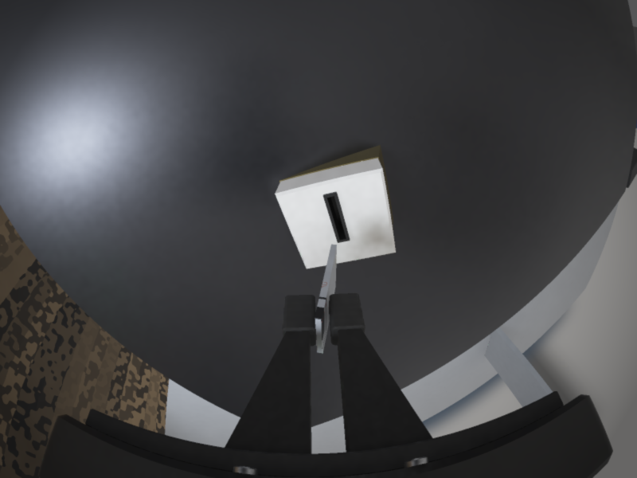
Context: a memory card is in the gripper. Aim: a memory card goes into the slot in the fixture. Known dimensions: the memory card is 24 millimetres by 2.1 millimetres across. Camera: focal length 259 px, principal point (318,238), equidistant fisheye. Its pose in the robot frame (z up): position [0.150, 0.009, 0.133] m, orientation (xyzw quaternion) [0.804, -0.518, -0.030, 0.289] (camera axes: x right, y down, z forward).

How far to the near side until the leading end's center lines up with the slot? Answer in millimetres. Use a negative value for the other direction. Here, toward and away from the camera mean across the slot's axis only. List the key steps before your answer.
Leading end at (333,266), slot at (337,219)
Gap along the axis ≈ 32.4 mm
Pushed straight in, it lands at (334,222)
Its miss has a component of 3.3 px to the far side
Scale that way ≈ 1.71 px/mm
Offset = 3.3 / 1.71 = 1.9 mm
Answer: +1.9
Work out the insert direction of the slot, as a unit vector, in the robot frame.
[0.23, -0.23, -0.95]
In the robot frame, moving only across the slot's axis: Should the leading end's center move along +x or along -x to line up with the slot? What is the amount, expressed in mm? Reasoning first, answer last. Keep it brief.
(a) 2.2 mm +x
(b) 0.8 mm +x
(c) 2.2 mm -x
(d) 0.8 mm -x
Move right ≈ 1.3 mm, along [0.47, -0.82, 0.31]
Move to the far side ≈ -1.9 mm, along [-0.85, -0.52, -0.08]
x: 1.3 × 0.47 + -1.9 × -0.85 = 2.2 mm
Answer: a
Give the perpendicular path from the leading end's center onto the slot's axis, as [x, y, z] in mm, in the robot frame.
[2.3, -0.1, 0.6]
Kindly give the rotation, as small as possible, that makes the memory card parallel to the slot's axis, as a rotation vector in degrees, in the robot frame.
[4, 8, -1]
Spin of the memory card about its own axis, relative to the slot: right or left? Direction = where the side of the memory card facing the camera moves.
Right
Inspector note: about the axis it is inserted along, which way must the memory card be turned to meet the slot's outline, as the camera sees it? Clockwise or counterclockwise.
counterclockwise
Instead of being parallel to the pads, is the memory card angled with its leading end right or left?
Right
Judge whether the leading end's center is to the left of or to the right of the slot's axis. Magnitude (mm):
1.3 mm left
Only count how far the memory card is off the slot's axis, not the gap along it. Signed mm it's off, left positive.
1.3 mm
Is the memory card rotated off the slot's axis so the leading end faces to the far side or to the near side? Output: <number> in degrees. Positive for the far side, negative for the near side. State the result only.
-5
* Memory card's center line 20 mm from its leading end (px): (325,308)
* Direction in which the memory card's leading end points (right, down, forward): [0.18, -0.65, 0.74]
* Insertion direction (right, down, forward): [0.06, -0.59, 0.81]
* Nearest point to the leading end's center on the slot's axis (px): (337,263)
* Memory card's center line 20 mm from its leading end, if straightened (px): (332,305)
